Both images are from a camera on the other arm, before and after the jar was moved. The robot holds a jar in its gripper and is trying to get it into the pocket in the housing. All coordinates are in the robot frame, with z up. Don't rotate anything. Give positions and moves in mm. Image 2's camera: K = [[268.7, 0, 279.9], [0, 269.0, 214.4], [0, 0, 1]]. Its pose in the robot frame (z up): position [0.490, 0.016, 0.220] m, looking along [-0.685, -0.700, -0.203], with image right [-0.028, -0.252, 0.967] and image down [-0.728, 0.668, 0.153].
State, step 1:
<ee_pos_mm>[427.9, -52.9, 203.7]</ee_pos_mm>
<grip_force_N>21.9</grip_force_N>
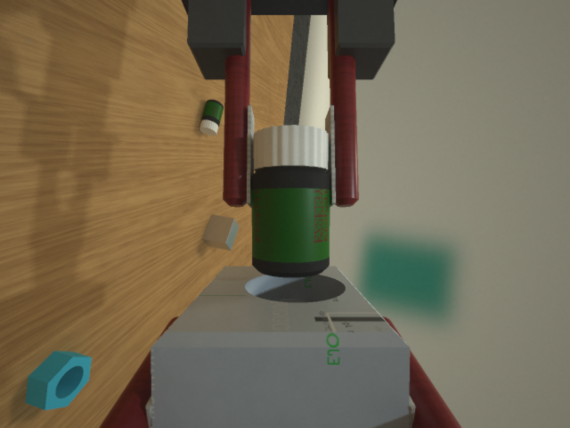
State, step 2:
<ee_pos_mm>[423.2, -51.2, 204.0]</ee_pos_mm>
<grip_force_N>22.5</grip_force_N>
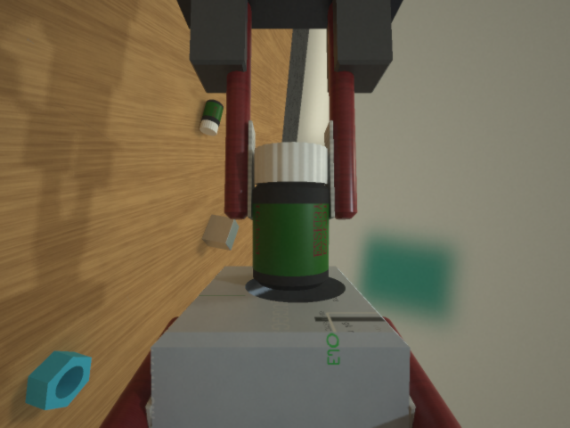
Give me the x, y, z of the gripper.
[423.2, -51.2, 204.0]
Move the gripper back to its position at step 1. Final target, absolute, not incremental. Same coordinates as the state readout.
[427.9, -52.9, 203.7]
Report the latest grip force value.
22.5 N
